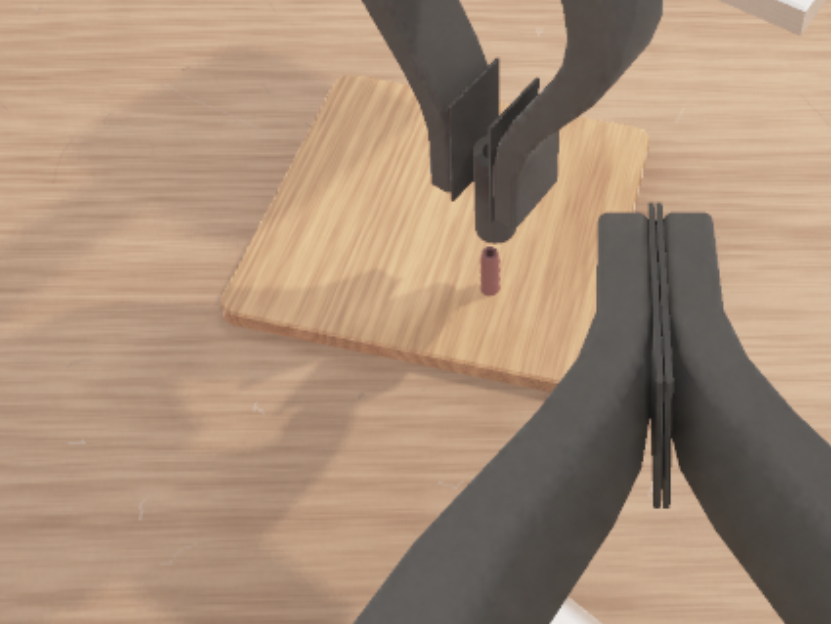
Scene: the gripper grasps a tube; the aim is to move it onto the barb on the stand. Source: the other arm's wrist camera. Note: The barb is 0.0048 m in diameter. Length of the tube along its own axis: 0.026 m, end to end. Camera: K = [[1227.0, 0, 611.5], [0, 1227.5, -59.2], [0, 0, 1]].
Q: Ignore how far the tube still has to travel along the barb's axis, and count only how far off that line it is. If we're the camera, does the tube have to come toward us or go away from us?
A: toward us
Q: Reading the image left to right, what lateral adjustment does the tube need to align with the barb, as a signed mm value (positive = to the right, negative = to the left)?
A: -1.4 mm
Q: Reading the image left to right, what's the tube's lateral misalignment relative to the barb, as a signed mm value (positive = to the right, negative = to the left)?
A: +1.4 mm
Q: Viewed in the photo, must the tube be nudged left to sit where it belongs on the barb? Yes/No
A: Yes
